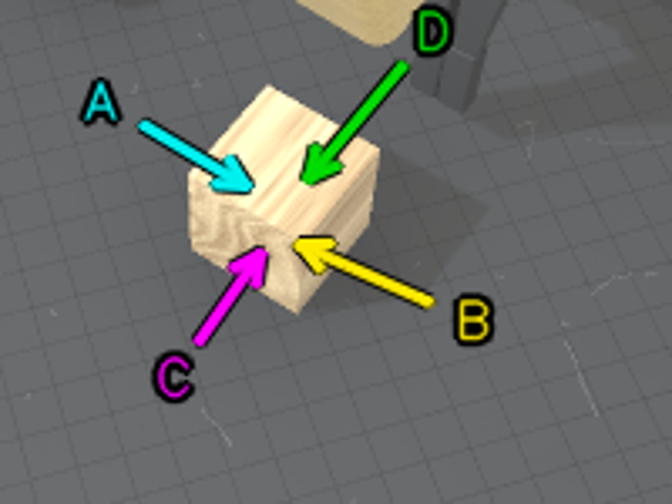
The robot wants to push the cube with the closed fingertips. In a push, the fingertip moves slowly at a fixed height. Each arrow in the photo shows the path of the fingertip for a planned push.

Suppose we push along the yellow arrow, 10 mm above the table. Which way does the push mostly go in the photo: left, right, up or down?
left

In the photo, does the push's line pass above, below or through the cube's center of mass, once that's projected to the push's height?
Below it

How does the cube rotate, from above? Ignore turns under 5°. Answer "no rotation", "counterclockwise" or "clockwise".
clockwise
